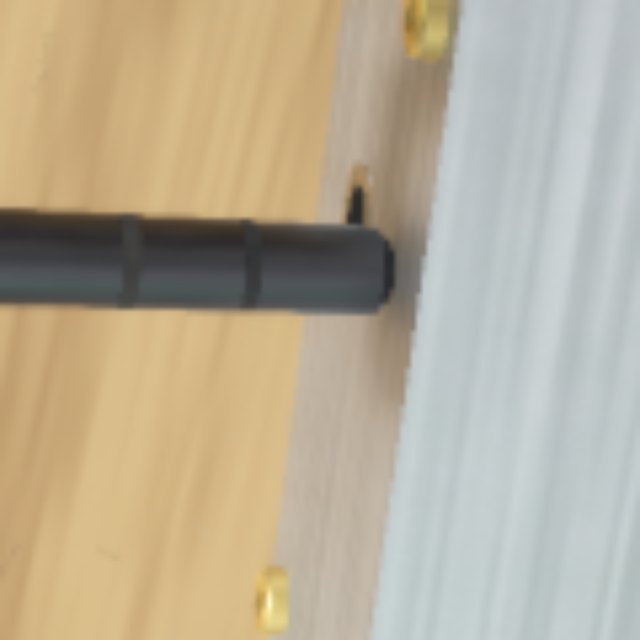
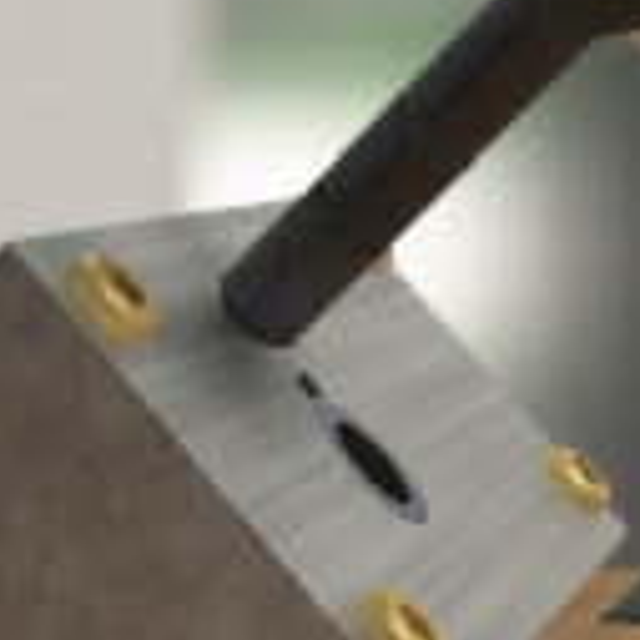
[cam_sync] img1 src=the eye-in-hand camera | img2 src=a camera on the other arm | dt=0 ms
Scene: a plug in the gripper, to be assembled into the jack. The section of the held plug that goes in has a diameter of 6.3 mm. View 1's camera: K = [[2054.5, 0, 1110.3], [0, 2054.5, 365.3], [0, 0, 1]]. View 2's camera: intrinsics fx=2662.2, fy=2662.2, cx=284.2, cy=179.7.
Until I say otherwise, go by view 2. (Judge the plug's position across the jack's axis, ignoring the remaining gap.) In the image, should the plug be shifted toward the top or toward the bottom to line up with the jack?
Toward the bottom
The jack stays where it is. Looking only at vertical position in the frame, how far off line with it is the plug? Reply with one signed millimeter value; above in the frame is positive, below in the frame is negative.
+11.9 mm
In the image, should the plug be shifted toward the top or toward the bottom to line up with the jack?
Toward the bottom
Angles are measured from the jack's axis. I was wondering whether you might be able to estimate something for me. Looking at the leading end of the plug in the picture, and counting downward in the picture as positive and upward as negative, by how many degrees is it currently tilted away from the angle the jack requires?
+2.4°
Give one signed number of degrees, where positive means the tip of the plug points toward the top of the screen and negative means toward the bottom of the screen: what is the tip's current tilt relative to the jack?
-2.4
